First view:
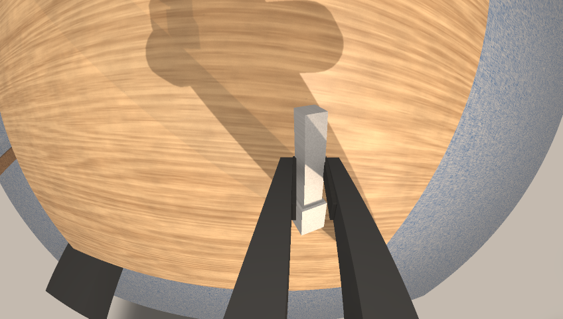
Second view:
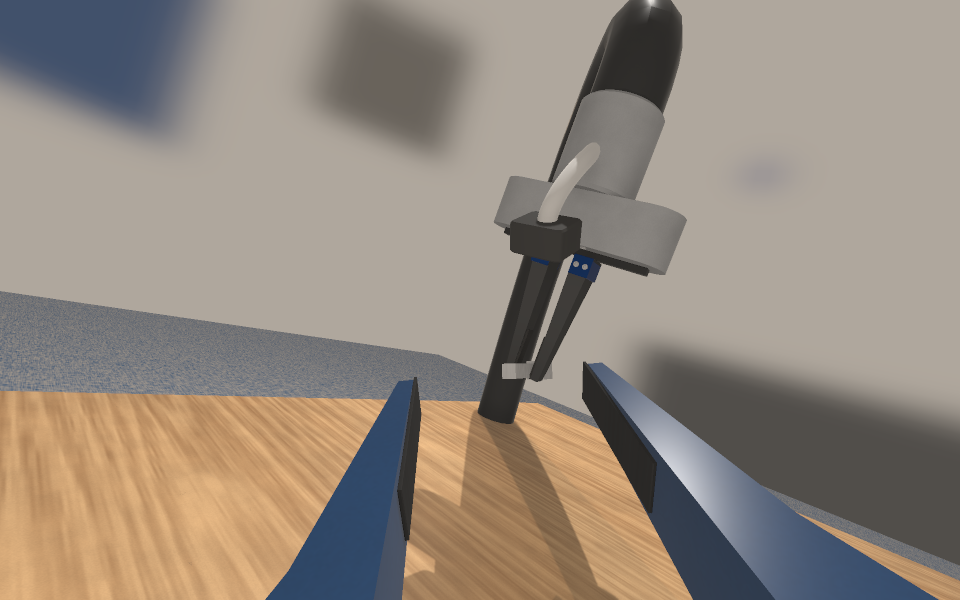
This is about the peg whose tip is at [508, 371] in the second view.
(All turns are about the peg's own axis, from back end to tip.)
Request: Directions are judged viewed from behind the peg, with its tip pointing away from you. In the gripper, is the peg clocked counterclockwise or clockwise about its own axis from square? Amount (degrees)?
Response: Clockwise, 25°
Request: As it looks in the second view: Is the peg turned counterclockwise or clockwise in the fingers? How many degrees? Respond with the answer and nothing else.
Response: Counterclockwise, 25°
